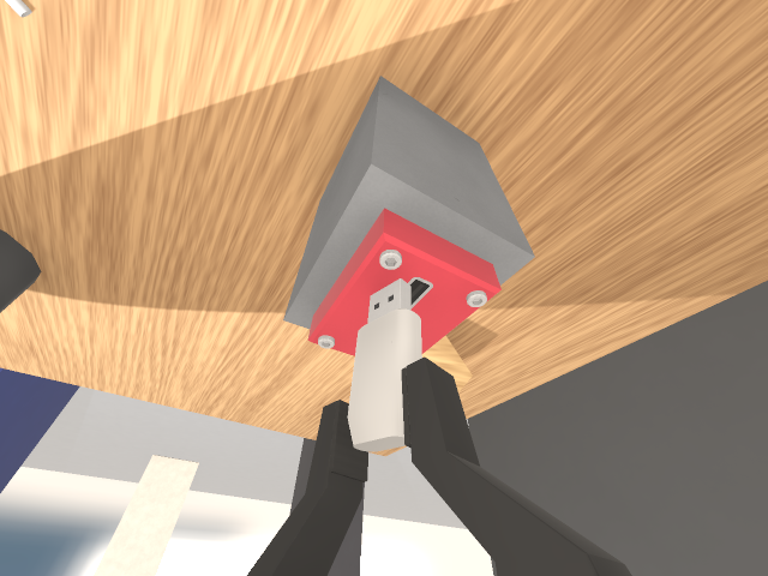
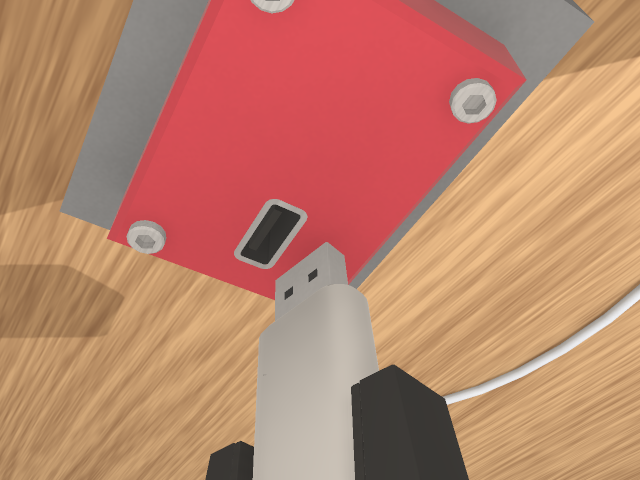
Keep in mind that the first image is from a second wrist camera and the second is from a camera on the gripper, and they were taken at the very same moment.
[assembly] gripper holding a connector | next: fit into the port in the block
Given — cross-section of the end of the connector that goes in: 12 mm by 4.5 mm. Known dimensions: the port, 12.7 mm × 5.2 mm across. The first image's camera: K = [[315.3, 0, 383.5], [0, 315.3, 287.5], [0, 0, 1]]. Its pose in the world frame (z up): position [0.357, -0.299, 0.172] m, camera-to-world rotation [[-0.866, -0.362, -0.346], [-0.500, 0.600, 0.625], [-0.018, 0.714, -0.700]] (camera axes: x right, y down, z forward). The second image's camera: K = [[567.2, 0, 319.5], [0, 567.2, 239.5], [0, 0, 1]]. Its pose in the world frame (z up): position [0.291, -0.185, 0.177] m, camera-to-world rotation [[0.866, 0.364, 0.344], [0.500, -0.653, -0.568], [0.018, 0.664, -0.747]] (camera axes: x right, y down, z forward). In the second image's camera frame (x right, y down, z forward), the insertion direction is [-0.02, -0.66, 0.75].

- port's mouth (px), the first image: (411, 295)
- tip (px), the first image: (390, 290)
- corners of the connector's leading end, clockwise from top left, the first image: (369, 295), (400, 277), (411, 285), (380, 302)
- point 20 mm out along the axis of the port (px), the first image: (414, 351)
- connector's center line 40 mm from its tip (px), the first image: (382, 438)
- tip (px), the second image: (309, 267)
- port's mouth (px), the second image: (269, 235)
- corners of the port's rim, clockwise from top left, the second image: (273, 202), (302, 215), (266, 265), (238, 254)
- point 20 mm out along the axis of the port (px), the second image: (262, 330)
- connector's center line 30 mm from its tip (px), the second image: (317, 426)
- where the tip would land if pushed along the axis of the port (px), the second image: (309, 256)
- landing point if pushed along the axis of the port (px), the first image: (390, 283)
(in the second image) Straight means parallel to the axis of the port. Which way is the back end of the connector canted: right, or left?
It's canted right.
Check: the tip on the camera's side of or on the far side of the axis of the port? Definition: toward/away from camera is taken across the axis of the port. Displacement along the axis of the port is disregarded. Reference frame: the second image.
far side
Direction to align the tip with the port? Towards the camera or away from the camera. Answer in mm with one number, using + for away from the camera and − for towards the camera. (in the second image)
-4.3
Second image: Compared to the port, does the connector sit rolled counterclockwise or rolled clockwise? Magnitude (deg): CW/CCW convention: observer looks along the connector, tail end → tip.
clockwise, 17°
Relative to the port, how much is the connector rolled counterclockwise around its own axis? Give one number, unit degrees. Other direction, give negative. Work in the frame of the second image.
-17
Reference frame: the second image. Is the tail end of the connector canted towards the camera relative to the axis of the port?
yes
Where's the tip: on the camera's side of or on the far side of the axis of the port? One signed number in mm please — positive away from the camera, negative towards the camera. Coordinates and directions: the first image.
-5.1
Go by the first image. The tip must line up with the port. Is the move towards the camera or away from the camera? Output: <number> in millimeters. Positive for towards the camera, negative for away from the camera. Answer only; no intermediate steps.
-5.1
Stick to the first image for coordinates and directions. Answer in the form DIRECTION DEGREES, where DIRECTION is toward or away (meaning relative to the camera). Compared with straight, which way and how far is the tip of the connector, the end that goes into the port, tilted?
toward 3
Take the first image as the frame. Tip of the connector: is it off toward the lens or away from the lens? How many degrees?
Toward the lens, 3°
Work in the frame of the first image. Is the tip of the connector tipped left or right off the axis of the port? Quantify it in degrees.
right, 2°
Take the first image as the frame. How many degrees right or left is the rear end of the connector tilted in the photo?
2° left.
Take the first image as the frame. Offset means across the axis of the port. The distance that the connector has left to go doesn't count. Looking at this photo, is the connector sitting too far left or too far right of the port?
It's sitting too far left.
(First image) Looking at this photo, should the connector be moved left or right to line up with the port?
It should be moved right.
